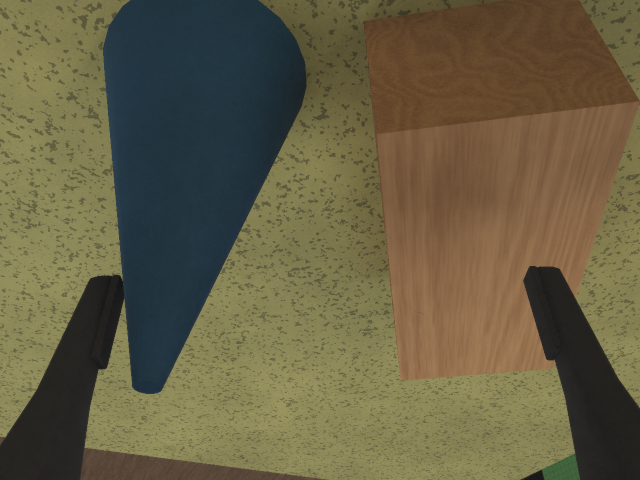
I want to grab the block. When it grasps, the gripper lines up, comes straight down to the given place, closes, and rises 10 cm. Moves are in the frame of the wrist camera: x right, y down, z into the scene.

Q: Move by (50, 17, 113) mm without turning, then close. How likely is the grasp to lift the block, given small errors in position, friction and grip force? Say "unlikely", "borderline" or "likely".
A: borderline

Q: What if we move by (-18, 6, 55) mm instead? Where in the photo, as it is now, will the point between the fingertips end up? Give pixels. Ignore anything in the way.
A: (269, 285)

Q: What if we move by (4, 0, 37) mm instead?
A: (336, 269)
